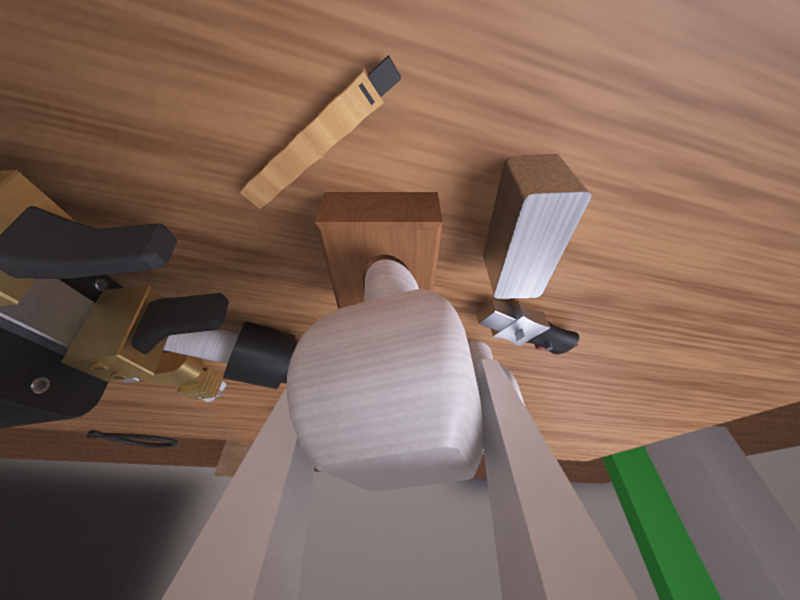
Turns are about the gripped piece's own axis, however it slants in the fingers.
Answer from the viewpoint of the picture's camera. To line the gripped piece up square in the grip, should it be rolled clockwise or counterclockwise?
Clockwise

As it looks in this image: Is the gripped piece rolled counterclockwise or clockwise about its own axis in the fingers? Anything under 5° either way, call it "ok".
Counterclockwise

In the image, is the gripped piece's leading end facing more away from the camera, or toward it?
Away

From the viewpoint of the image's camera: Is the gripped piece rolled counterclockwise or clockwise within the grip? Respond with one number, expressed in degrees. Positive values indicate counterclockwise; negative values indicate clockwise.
16.6
